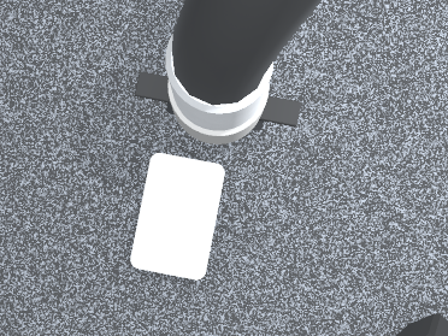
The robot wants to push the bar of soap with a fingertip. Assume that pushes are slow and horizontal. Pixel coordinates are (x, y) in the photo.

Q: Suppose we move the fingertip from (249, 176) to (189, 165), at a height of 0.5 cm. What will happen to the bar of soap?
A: It slides, and turns counterclockwise by about 40° (seen from above).
